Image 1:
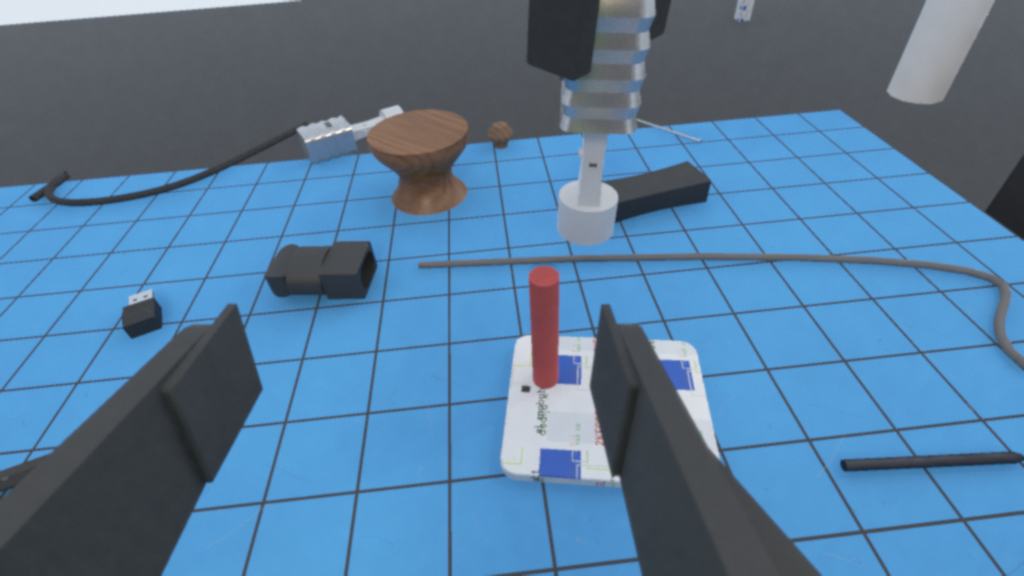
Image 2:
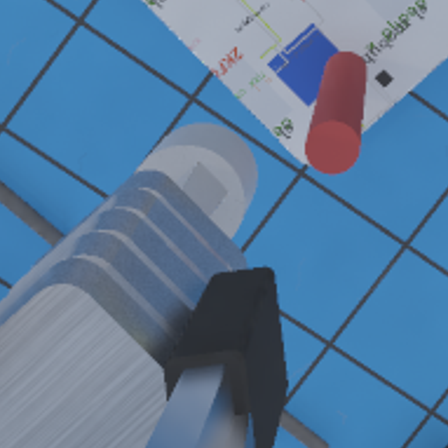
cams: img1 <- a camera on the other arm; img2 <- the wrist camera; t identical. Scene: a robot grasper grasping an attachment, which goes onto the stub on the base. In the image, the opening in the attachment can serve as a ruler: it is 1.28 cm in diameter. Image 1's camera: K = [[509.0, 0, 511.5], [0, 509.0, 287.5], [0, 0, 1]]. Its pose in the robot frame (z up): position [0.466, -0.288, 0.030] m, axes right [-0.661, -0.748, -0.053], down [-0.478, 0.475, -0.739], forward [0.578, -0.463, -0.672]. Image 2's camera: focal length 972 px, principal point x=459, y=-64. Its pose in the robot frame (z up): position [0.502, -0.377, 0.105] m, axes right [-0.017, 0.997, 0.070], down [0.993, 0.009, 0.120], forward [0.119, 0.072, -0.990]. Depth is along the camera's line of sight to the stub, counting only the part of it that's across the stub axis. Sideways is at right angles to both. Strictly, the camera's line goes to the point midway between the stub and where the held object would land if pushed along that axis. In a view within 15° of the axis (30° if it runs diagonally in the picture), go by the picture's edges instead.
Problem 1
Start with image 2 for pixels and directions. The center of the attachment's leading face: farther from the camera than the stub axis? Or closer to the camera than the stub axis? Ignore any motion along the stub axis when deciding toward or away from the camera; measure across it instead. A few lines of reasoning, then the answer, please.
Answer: Image 2: leading end at x=203, y=175, stub at x=332, y=147
Image 1: leading end at x=584, y=228, stub at x=544, y=276
Let g be the gap along the axis, d the offset away from image 2's camera, and s the offset to the right in image 2
s ≈ -23.4 mm
In image 2 it looks 9.4 mm out along the axis: 0.33 g + 0.93 d + 0.16 s = 9.4
In image 1 it looks 18.6 mm out along the axis: 0.75 g + 0.6 d - 0.27 s = 18.6
Solving: g = 7.1 mm, d = 11.6 mm
=> Farther

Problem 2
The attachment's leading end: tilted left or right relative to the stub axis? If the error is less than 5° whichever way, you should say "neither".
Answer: neither

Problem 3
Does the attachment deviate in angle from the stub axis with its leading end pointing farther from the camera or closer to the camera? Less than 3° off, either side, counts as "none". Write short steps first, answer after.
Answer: Leading end at x=203, y=175
50 mm back along its center line: x=133, y=282
If it were straight, that would be at x=141, y=293
The difference has a component of 8.4 px closer to the camera
At about 6.22 px/mm, that's 8.4 / 6.22 = 1.4 mm
Its rear end leans asin(1.4 / 50) = 2° that way, so its leading end points farther from the camera
=> none
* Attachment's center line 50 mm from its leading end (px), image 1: x=597, y=106
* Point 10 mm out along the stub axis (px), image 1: x=543, y=255
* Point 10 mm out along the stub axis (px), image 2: x=329, y=164
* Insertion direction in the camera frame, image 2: [-0.07, -0.12, 0.99]
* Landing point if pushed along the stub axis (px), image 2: x=209, y=163
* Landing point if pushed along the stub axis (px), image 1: x=584, y=242
